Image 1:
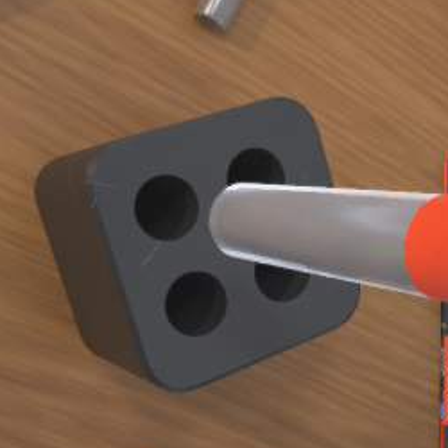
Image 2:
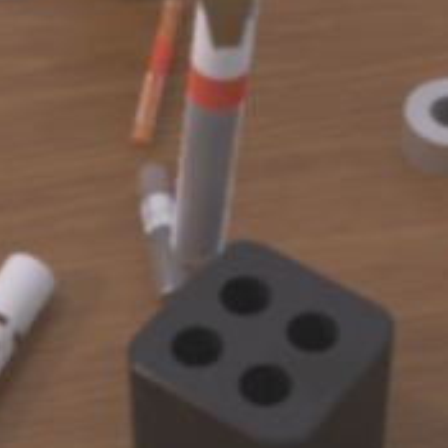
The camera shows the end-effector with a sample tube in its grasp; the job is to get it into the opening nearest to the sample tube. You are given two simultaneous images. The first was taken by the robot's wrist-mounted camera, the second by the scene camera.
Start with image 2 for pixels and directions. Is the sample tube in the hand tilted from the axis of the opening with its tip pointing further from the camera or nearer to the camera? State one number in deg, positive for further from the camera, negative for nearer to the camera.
1
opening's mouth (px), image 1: (167, 207)
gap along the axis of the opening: 4.2 cm

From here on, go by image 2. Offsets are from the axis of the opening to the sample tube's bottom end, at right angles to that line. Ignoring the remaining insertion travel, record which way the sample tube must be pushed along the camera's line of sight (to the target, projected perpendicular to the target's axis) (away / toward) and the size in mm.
Away, 3 mm

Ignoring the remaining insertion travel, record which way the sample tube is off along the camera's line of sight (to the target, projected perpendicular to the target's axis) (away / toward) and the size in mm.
Toward, 3 mm
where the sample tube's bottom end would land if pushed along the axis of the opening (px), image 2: (198, 356)
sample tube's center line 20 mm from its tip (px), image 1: (303, 228)
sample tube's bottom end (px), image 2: (196, 246)
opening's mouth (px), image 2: (197, 346)
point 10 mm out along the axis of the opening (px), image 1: (183, 207)

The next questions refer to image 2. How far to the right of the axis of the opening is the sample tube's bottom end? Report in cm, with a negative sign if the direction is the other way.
0.0
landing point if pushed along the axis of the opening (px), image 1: (160, 220)
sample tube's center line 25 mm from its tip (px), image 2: (205, 176)

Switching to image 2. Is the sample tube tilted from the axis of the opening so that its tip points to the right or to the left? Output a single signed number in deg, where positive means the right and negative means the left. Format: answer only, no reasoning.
-6

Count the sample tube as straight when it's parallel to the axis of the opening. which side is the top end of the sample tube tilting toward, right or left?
right
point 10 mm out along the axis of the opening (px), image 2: (196, 322)
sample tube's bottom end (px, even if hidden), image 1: (240, 220)
